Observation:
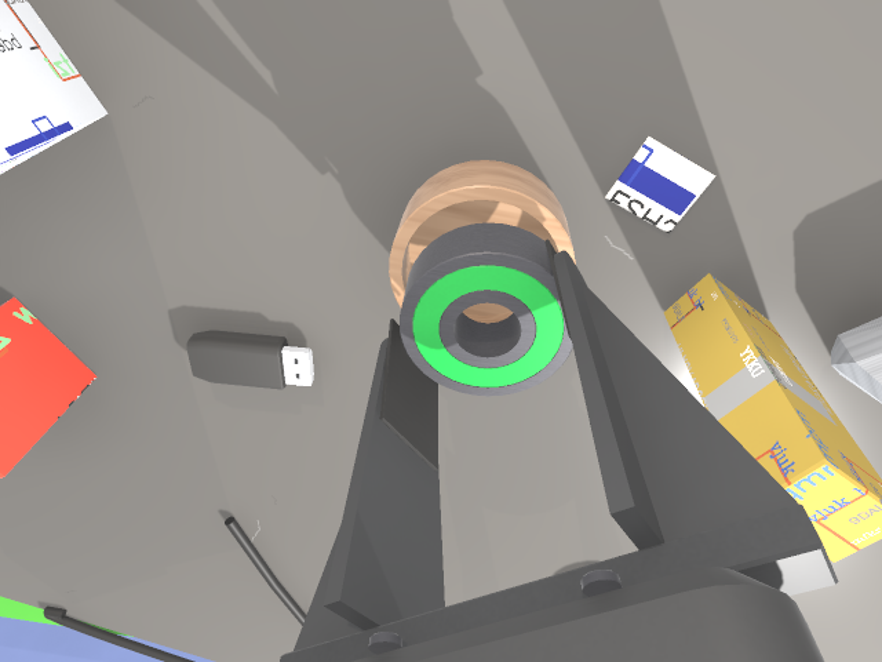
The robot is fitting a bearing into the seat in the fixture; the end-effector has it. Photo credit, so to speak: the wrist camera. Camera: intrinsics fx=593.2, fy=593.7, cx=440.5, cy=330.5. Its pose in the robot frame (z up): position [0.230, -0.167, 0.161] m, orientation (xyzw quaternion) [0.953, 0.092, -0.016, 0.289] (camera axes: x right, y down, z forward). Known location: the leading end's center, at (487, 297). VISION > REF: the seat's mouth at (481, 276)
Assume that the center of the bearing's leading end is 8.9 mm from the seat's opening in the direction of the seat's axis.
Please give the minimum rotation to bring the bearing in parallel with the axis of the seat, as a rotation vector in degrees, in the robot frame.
[-3, -1, 0]
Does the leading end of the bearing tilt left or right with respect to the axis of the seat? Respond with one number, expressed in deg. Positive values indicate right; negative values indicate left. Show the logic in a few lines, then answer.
Leading end at (487, 297)
10 mm back along its center line: (487, 320)
If it were straight, that would be at (487, 318)
The difference has a component of 0.4 px right
At about 4.16 px/mm, that's 0.4 / 4.16 = 0.1 mm
Its tail end leans asin(0.1 / 10) = 1° that way, so its leading end points left
So: -1
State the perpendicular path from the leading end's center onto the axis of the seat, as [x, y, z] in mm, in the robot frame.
[-2.3, 1.0, 0.0]
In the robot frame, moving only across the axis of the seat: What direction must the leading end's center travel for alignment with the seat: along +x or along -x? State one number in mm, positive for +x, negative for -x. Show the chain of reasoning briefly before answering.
Move right ≈ -2.1 mm, along [0.99, 0.16, 0.00]
Move to the far side ≈ -1.4 mm, along [0.16, -0.99, 0.00]
x: -2.1 × 0.99 + -1.4 × 0.16 = -2.3 mm
So: -2.3
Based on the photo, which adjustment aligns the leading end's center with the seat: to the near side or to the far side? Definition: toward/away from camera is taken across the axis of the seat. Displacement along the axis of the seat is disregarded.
Near side
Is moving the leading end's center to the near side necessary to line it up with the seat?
Yes
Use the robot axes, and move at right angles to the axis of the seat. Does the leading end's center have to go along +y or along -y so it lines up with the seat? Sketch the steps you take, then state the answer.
Move right ≈ -2.1 mm, along [0.99, 0.16, 0.00]
Move to the far side ≈ -1.4 mm, along [0.16, -0.99, 0.00]
y: -2.1 × 0.16 + -1.4 × -0.99 = 1.0 mm
So: +y
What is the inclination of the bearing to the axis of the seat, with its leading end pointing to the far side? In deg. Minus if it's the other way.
-3
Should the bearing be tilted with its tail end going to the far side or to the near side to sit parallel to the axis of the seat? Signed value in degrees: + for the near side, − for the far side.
3
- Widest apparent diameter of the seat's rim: 160 px
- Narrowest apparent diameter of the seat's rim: 141 px
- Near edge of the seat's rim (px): (484, 200)
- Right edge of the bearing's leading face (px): (570, 300)
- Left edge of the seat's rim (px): (401, 272)
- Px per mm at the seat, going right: 3.8
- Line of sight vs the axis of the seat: 28°
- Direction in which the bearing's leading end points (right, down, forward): [0.07, -0.59, 0.80]
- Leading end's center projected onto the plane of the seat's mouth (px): (488, 281)
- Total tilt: 3°
